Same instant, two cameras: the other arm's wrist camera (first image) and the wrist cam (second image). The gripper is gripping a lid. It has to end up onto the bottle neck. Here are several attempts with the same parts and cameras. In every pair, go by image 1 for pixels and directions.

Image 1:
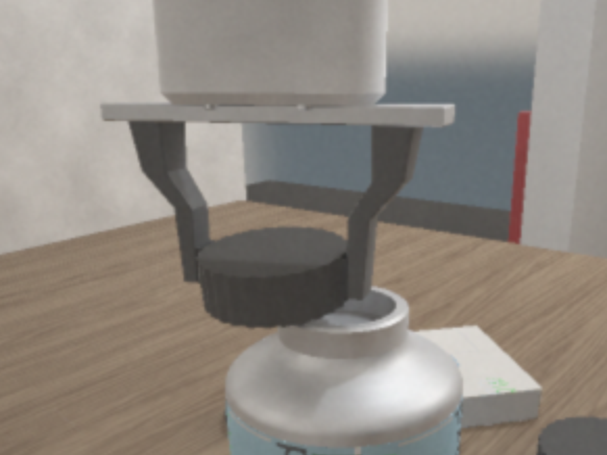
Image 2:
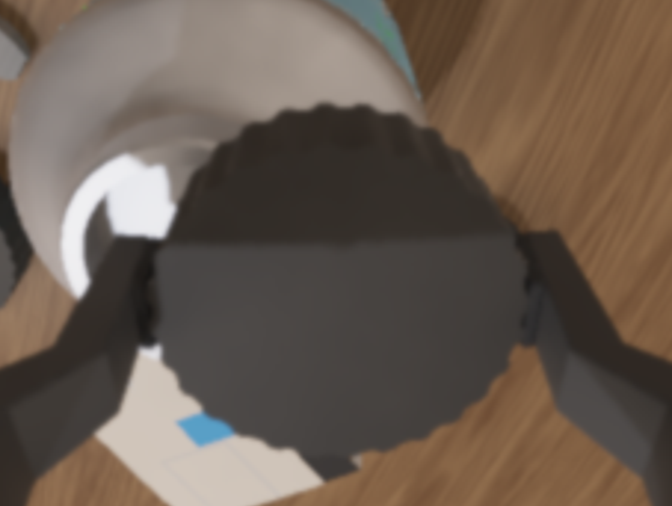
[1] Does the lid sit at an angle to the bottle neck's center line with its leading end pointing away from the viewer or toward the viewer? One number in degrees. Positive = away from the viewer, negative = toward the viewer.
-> 4
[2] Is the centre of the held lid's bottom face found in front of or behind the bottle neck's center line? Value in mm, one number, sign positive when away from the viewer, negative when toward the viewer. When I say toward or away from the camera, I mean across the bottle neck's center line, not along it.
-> 5.7
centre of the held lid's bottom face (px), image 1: x=277, y=295
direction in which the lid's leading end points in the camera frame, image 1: [0.06, 0.91, 0.41]

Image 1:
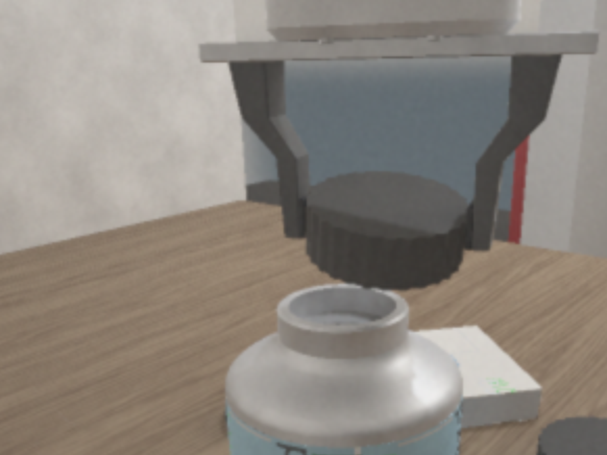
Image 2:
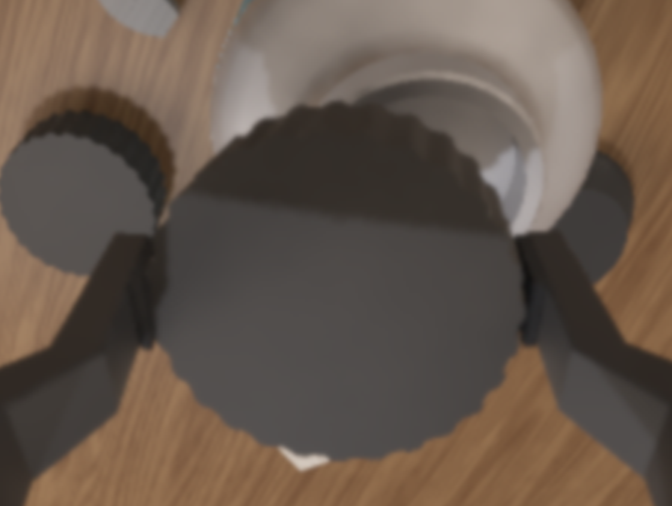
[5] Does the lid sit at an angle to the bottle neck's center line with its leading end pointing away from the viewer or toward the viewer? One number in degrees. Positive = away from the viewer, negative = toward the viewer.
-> 12
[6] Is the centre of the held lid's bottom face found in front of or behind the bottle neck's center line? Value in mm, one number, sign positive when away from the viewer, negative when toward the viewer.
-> -3.9
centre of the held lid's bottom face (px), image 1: x=383, y=250
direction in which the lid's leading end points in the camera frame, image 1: [-0.04, 0.84, 0.54]

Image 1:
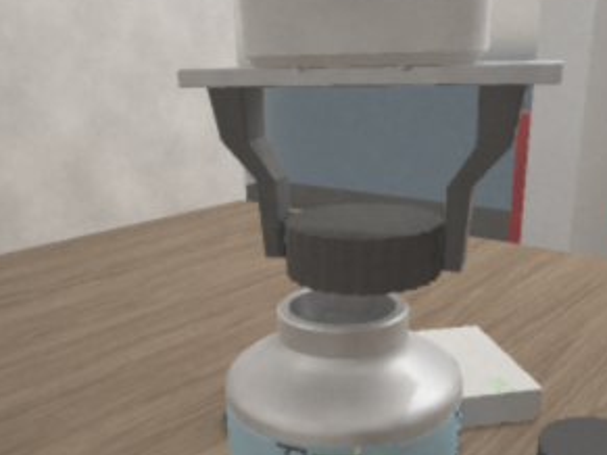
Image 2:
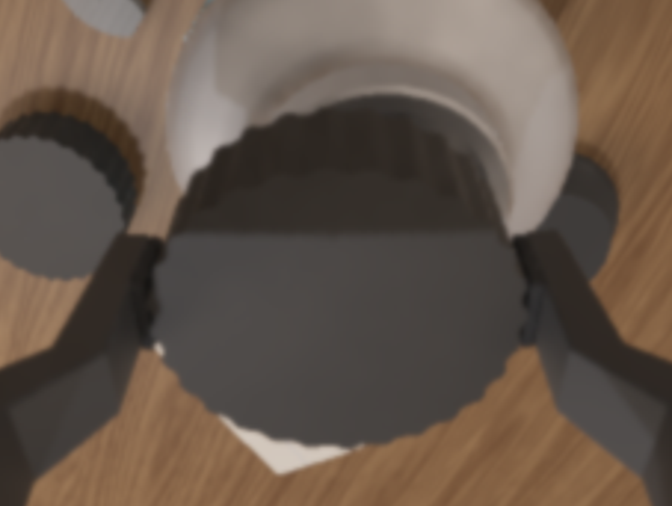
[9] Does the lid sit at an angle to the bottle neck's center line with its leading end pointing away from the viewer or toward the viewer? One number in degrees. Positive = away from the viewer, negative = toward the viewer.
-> 0
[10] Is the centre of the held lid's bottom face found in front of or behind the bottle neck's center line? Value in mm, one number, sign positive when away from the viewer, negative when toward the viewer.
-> -2.4
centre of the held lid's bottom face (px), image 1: x=363, y=270
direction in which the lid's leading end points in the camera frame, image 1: [0.02, 0.94, 0.35]

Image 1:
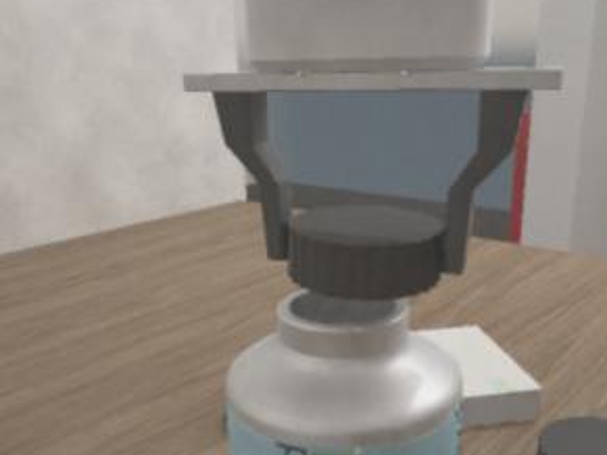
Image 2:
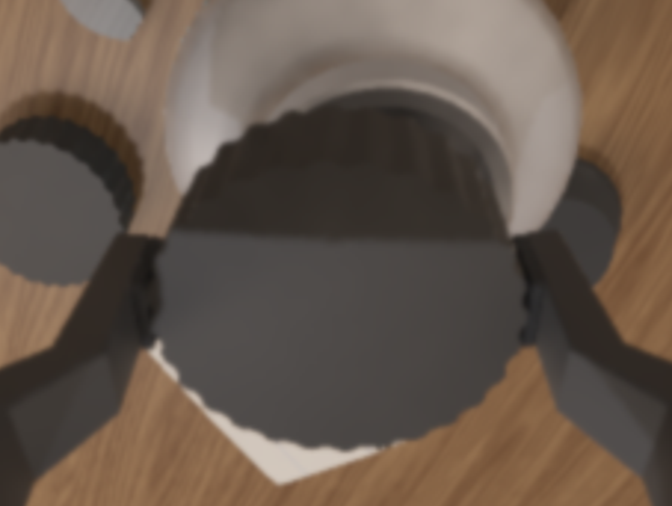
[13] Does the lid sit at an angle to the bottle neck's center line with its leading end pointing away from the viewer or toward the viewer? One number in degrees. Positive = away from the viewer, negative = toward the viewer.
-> 1
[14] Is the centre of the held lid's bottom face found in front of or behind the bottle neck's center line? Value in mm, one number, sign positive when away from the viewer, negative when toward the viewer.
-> -0.3
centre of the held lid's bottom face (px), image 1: x=364, y=272
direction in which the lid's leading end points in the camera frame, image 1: [-0.01, 0.93, 0.37]
